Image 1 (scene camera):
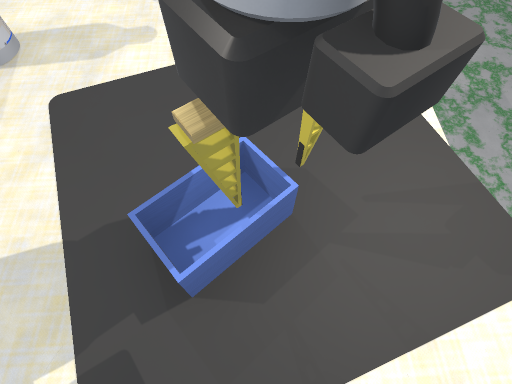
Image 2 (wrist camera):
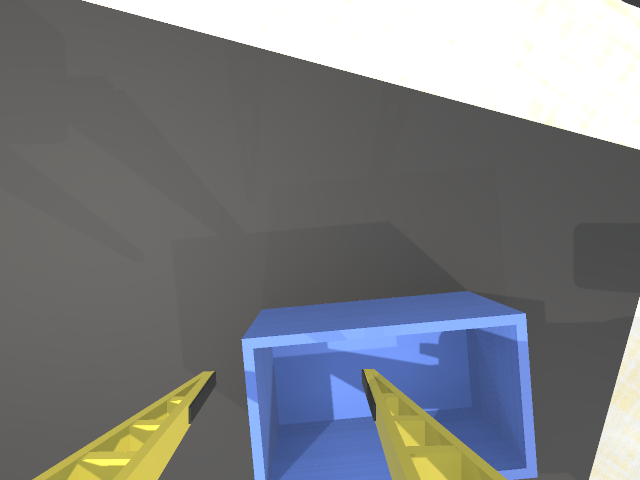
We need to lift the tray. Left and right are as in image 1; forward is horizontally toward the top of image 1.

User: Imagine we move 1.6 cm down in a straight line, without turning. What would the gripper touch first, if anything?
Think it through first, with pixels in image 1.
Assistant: Path of the gripper's tip: [269, 183] to [268, 193]
Height above the table: 5.5 cm to 3.9 cm
Nothing is in the way.
Answer: Nothing
